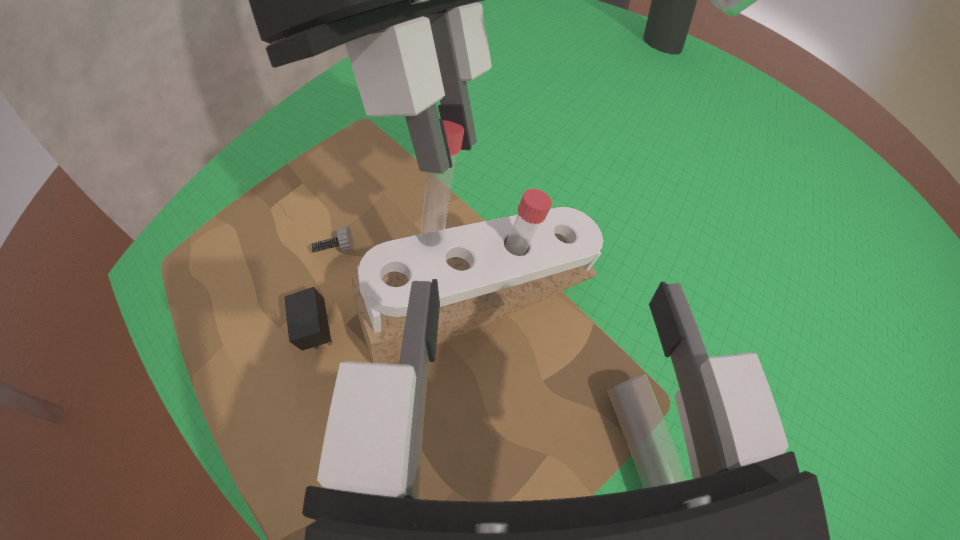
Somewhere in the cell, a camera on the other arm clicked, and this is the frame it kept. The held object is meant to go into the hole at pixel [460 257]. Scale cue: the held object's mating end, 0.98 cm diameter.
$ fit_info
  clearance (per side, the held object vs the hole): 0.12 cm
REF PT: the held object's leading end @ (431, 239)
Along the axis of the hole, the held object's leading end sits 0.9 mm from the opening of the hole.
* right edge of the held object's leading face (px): (441, 241)
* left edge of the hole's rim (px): (446, 254)
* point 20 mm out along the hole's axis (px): (469, 226)
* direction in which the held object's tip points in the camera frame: [-0.18, 0.70, 0.69]
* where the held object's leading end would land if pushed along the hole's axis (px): (431, 240)
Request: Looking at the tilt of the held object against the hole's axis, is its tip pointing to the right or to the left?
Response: right
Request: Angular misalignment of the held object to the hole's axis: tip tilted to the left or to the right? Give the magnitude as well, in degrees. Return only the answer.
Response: right, 3°
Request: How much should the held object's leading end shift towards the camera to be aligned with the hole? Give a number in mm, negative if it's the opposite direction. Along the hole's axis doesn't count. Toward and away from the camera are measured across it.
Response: 6
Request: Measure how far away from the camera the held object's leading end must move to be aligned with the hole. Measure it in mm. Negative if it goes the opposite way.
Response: -6
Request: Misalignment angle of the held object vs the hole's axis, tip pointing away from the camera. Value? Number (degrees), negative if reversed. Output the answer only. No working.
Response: -10
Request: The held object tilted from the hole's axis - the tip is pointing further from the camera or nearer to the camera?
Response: nearer
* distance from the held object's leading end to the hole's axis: 15 mm
